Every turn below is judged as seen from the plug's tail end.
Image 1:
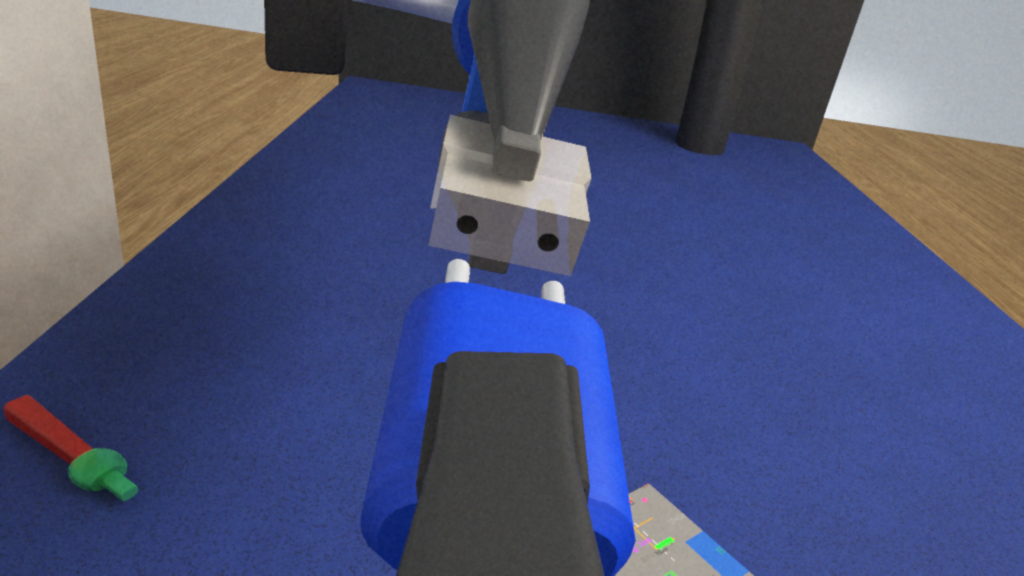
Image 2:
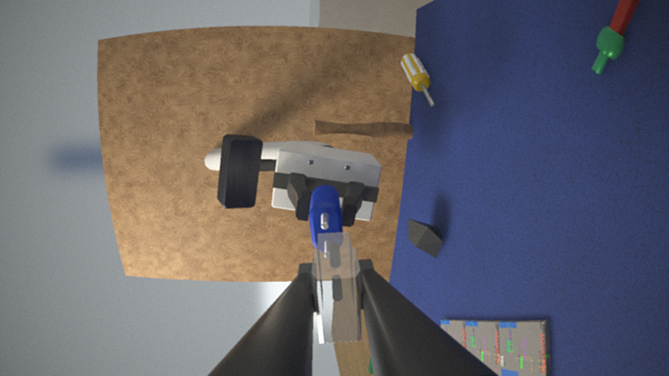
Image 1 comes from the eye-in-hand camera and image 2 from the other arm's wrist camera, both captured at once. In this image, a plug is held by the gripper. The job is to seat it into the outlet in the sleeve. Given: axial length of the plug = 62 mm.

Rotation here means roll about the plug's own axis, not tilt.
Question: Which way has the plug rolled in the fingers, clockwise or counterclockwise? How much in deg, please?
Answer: Clockwise, 14°
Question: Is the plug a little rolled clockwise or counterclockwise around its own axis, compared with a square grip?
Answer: Clockwise
